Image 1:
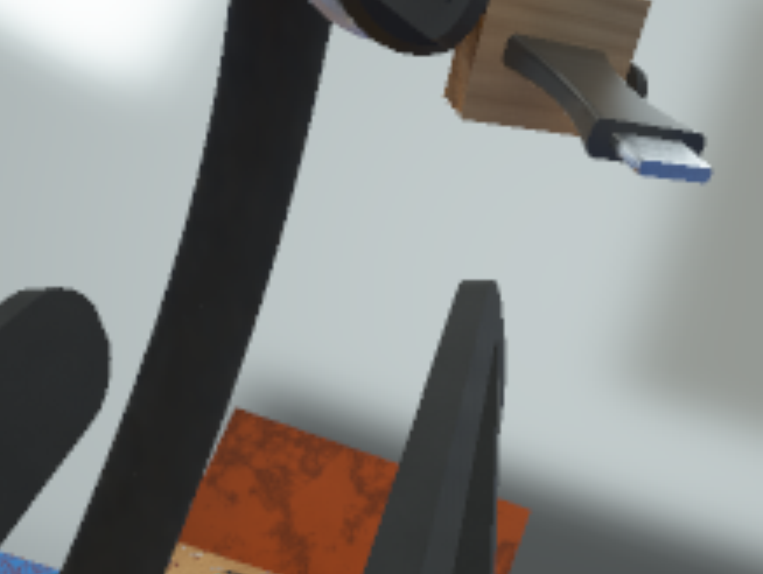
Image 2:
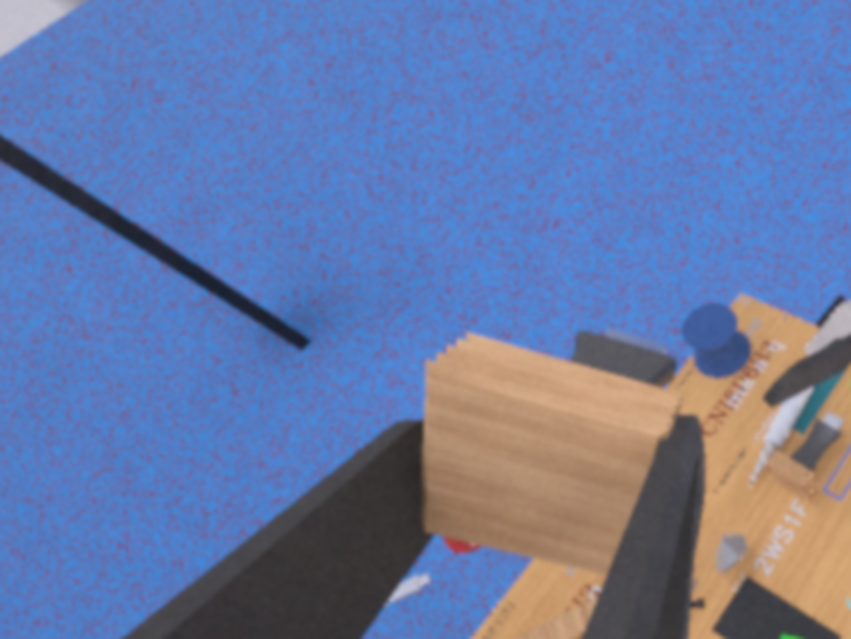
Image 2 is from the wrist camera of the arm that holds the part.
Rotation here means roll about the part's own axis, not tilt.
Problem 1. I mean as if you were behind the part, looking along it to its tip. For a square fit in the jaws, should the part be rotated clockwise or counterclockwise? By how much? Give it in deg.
counterclockwise, 19°
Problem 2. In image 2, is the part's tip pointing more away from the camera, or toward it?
away
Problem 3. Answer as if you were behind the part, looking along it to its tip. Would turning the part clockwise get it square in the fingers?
no
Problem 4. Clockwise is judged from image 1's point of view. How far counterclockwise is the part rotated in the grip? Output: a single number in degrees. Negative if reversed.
19
